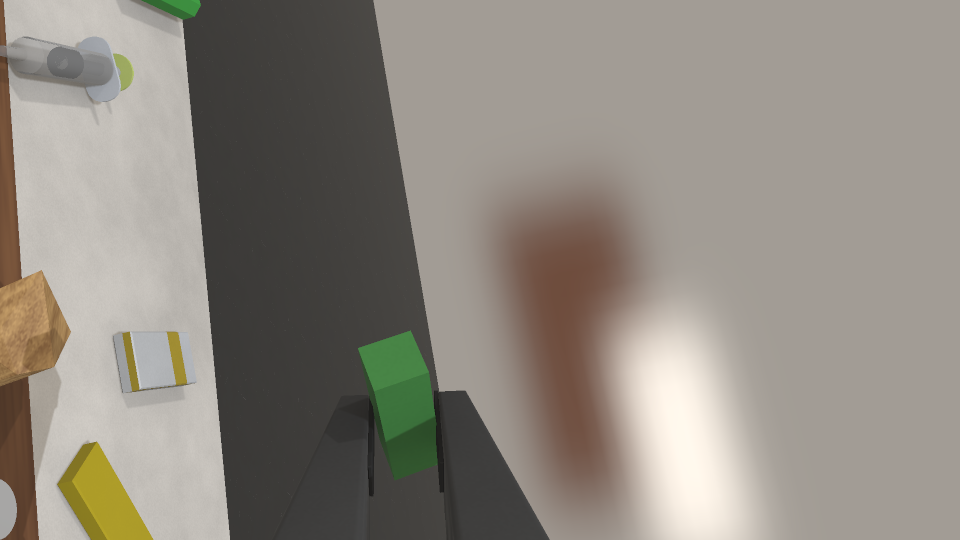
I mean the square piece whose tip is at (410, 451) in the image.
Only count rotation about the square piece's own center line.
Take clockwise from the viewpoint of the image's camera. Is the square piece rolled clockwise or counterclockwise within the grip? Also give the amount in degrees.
counterclockwise, 17°
